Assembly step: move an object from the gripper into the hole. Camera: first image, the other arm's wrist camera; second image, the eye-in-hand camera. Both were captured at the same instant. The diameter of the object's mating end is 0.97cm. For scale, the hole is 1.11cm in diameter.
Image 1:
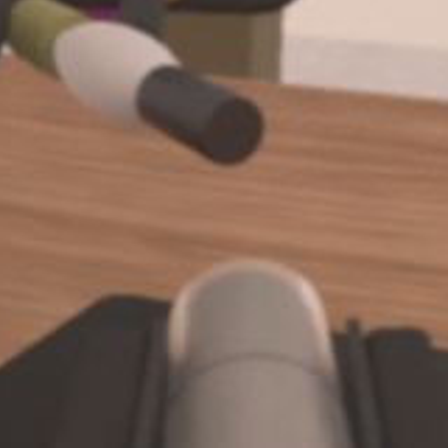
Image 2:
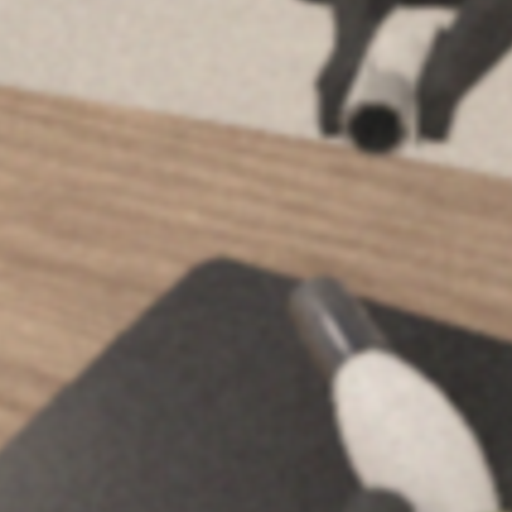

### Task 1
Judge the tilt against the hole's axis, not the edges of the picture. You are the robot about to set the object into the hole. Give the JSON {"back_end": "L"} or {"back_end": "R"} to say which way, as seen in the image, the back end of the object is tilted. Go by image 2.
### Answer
{"back_end": "R"}

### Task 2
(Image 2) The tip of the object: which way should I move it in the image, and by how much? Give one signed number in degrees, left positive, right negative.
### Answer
-28°
